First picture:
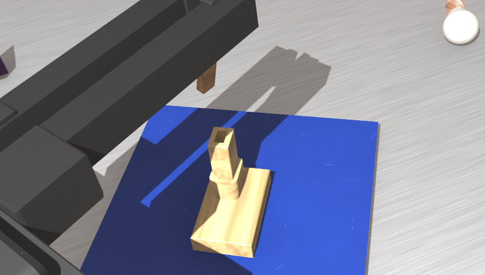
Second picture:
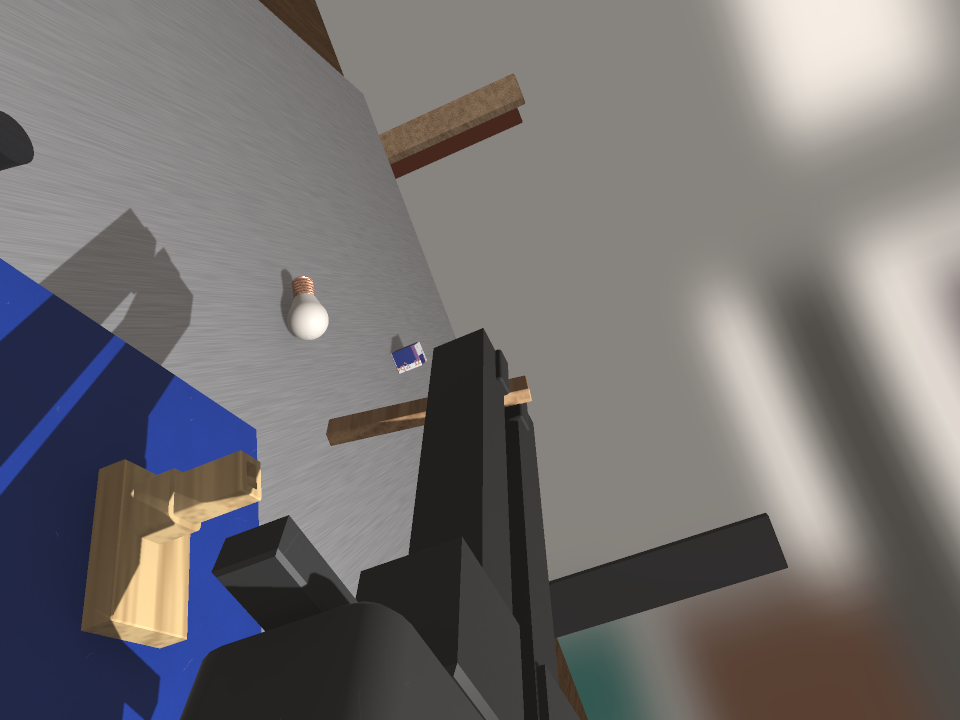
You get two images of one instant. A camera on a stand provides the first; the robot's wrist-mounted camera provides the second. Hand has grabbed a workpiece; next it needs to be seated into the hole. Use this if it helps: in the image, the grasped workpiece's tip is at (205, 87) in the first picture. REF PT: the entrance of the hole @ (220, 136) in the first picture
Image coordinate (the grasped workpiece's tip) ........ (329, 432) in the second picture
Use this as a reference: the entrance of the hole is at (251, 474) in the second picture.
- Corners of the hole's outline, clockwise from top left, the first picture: (217, 130), (227, 131), (223, 143), (213, 142)
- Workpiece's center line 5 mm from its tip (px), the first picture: (206, 79)
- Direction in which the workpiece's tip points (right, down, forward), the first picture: [-0.09, 0.65, 0.76]
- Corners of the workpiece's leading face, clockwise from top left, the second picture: (328, 419), (333, 431), (330, 446), (325, 434)
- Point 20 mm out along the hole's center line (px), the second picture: (312, 452)
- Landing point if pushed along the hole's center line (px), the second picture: (243, 465)
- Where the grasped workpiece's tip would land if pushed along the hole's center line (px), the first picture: (213, 133)

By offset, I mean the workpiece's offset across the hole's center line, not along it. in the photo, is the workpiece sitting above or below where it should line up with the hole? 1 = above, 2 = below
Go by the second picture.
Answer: 1

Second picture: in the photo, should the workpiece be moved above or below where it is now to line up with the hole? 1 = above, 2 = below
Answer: 2

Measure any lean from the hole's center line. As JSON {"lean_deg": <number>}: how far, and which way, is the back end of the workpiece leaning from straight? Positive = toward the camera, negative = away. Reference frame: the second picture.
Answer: {"lean_deg": -9}

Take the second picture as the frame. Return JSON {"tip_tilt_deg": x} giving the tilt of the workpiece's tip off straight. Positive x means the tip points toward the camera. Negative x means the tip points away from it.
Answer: {"tip_tilt_deg": 9}

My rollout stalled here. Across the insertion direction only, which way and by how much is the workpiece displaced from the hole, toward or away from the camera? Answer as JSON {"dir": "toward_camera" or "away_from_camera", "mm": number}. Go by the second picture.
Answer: {"dir": "toward_camera", "mm": 2.3}

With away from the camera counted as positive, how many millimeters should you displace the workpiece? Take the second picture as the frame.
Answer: 2.3 mm

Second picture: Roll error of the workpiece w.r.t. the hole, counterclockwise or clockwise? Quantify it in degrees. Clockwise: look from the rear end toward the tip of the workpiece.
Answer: Clockwise, 27°

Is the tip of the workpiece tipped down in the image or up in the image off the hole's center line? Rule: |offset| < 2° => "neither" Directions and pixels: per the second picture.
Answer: Up
